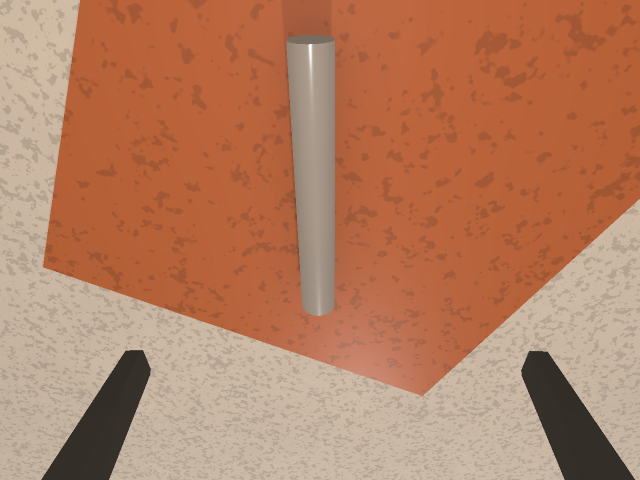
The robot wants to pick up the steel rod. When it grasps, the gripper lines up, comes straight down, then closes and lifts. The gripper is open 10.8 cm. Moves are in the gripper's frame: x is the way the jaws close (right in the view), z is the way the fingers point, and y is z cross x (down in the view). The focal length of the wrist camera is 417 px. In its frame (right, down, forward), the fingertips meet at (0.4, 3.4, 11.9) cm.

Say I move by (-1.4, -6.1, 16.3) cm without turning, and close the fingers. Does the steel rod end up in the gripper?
No

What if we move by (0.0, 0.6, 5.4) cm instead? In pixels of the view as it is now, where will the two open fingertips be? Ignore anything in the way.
(199, 259) and (469, 258)

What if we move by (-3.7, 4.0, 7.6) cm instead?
(149, 286) and (368, 285)

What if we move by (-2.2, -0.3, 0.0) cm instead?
(69, 352) and (448, 353)

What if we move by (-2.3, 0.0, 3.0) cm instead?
(113, 289) and (424, 288)
